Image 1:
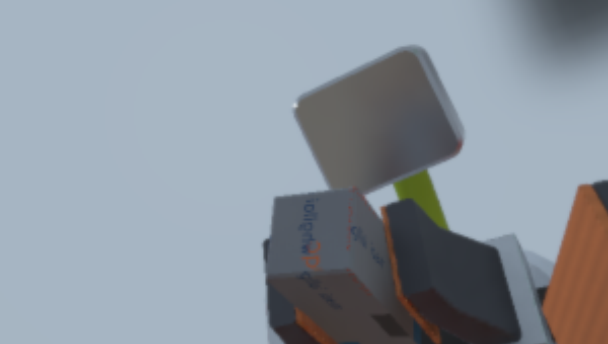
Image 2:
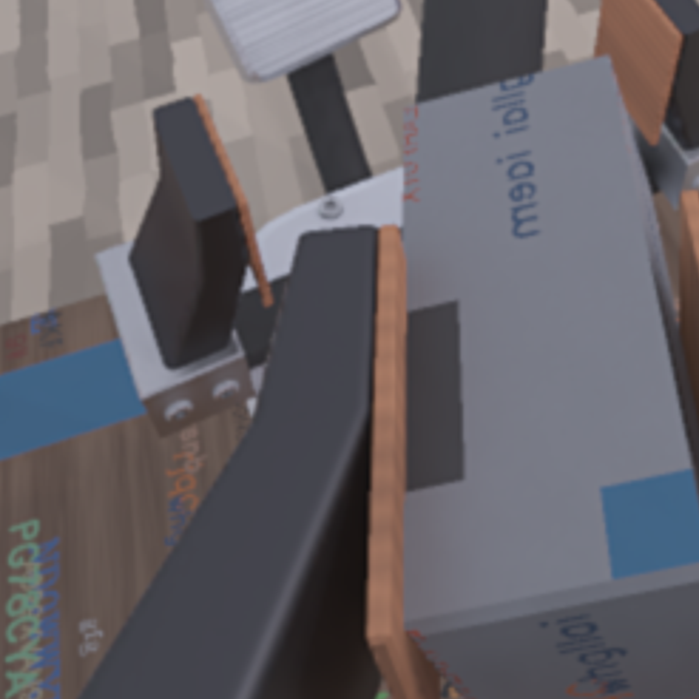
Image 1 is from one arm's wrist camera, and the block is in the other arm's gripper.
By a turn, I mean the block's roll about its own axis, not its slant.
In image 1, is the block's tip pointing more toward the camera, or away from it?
Toward

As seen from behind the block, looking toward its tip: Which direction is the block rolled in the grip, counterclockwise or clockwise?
Counterclockwise

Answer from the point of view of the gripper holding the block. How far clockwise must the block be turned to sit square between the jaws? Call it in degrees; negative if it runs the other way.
11

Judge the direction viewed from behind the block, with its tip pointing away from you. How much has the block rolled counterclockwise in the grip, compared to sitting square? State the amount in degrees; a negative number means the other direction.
11

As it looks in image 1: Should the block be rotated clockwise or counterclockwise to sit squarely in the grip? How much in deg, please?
Counterclockwise, 11°
